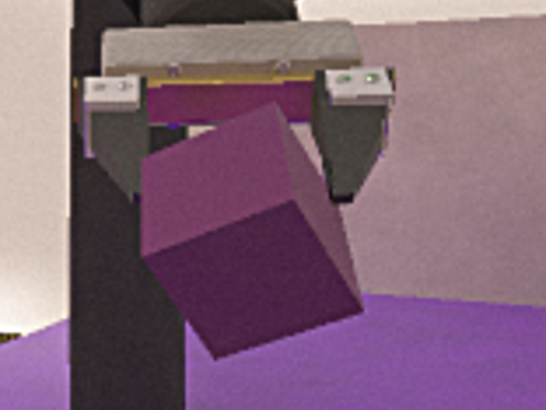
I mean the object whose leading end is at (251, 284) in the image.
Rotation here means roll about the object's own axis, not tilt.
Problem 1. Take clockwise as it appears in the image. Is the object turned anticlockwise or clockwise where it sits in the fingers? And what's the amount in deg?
28 degrees anticlockwise
